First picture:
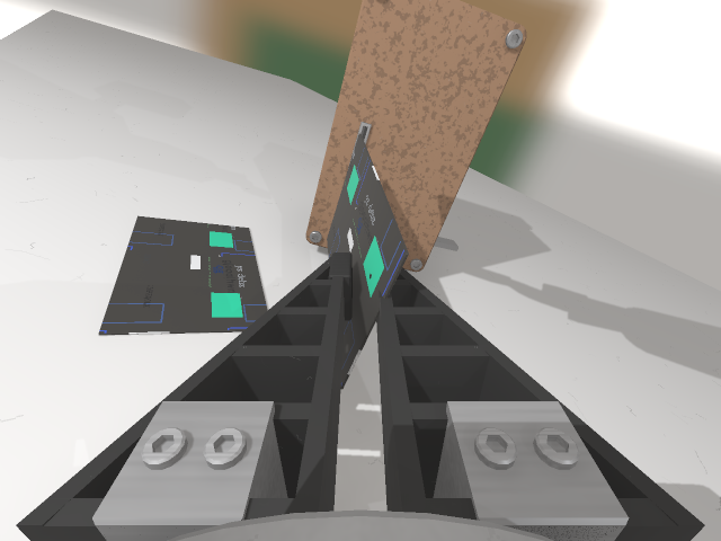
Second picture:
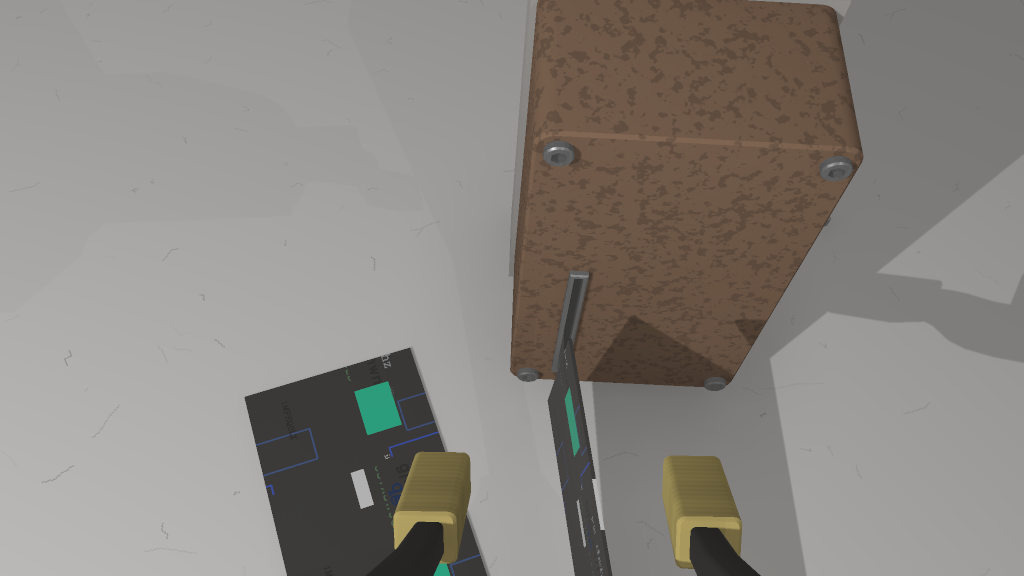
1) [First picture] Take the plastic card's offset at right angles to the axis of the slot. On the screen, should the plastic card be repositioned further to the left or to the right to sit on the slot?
It should be repositioned further to the right.
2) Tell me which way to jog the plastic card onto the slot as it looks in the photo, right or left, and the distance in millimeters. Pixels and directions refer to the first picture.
Right, 2.7 millimeters
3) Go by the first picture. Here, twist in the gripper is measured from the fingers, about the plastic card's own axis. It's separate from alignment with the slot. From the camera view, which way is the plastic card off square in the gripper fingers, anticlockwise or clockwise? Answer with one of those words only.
clockwise
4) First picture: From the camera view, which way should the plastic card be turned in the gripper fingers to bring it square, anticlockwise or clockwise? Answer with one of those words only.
anticlockwise
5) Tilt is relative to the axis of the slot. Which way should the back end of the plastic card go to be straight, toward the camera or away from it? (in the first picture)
Toward the camera, by 8°.
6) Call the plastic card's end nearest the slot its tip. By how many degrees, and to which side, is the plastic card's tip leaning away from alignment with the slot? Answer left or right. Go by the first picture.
9 degrees, left
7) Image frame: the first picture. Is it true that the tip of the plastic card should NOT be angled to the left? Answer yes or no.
yes
